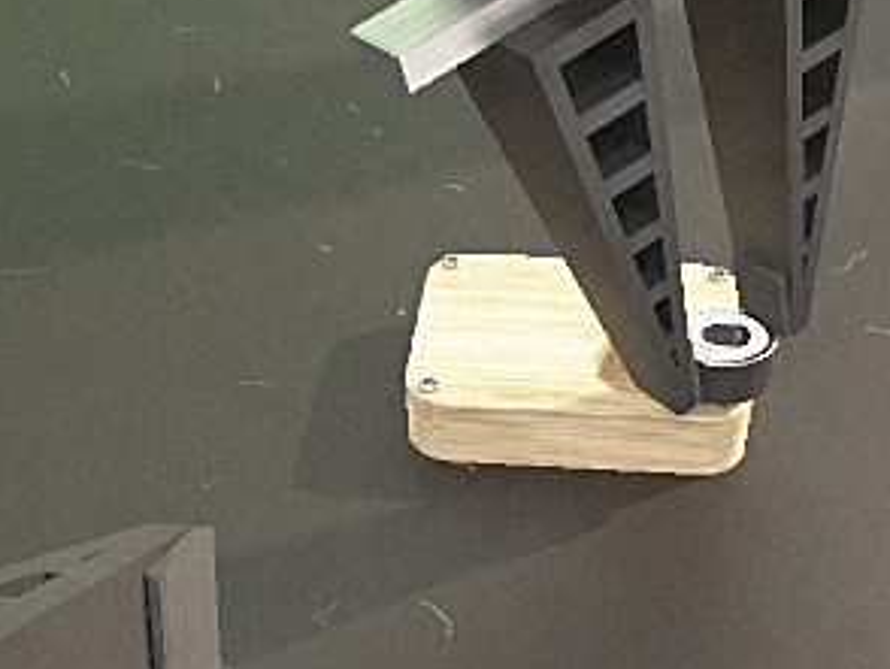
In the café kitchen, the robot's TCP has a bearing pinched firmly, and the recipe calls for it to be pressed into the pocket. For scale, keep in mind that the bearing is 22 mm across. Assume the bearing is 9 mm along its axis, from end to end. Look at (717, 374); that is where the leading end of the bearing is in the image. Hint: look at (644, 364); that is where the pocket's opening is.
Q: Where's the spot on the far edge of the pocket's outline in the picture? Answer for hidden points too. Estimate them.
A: (649, 334)
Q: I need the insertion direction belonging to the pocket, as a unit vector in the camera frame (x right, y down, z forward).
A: [-0.03, 0.69, 0.73]
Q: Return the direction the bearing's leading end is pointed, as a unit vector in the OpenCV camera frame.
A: [0.01, 0.73, 0.69]
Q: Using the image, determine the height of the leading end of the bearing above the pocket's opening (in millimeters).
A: 5.1 mm
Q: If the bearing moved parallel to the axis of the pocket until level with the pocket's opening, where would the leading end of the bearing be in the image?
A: (714, 394)
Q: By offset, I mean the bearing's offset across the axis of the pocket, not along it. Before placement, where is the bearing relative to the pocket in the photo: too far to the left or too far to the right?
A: It's too far to the right.
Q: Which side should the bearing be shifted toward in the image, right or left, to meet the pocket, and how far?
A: Left, 15.3 mm
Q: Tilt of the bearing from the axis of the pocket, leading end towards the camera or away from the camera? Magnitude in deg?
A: Towards, 3°
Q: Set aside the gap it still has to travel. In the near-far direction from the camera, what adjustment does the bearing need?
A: Move it farther from the camera.
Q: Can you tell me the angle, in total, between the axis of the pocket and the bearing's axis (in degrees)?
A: 4°
